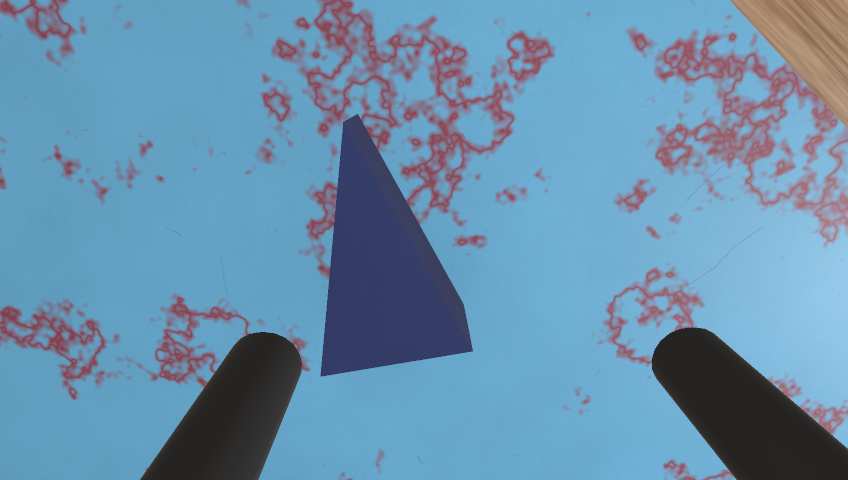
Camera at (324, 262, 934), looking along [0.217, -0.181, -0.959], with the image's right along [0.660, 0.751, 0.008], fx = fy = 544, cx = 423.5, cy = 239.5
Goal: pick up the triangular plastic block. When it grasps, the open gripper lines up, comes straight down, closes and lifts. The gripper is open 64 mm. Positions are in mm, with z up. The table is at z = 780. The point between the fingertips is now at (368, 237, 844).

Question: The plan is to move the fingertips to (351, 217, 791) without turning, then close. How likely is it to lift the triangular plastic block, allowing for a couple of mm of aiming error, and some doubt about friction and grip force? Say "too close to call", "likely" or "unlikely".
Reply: too close to call

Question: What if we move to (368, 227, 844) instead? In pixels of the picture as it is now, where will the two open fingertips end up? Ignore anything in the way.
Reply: (266, 391) and (608, 387)

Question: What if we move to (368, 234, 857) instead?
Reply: (271, 414) and (666, 409)

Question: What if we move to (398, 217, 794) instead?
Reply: (363, 387) and (582, 385)

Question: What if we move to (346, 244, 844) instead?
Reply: (240, 252) and (609, 248)
